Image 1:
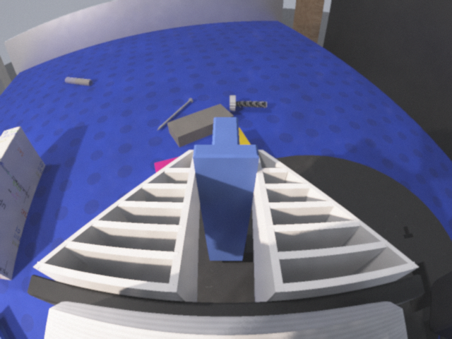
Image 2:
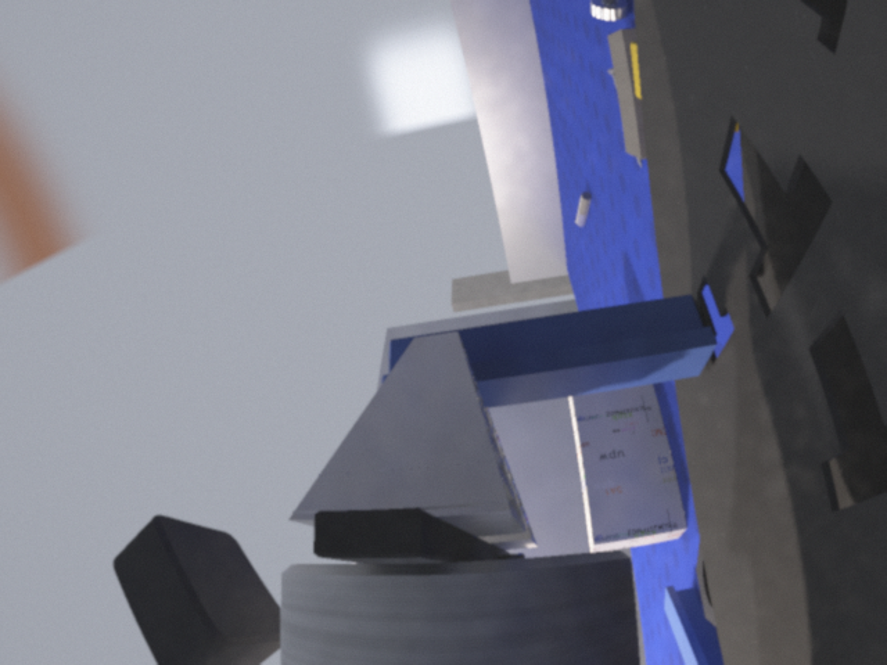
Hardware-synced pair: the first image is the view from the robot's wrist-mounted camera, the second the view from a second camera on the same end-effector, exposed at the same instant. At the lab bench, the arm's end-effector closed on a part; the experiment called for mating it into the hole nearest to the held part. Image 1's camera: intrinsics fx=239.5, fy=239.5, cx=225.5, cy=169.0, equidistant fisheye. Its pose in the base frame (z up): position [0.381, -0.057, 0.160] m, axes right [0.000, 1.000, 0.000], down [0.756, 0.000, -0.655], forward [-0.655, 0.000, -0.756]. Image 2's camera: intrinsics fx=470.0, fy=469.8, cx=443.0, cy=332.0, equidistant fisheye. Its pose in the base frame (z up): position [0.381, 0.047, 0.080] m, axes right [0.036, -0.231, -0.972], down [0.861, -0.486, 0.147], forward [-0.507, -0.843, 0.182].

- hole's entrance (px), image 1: [238, 247]
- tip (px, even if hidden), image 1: [225, 246]
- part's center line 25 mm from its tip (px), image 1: [225, 225]
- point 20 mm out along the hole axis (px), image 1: [240, 231]
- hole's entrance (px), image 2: [711, 315]
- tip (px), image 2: [700, 330]
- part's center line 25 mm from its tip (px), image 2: [606, 345]
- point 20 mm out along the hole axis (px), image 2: [634, 327]
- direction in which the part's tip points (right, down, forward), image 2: [0.97, -0.15, -0.18]
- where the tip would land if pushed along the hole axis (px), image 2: [704, 329]
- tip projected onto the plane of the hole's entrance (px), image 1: [225, 247]
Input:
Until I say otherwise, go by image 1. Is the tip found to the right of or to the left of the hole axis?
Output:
left
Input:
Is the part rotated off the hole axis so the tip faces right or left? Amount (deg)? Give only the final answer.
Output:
0°
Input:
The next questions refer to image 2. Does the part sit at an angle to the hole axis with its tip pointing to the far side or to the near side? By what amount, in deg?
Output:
0°
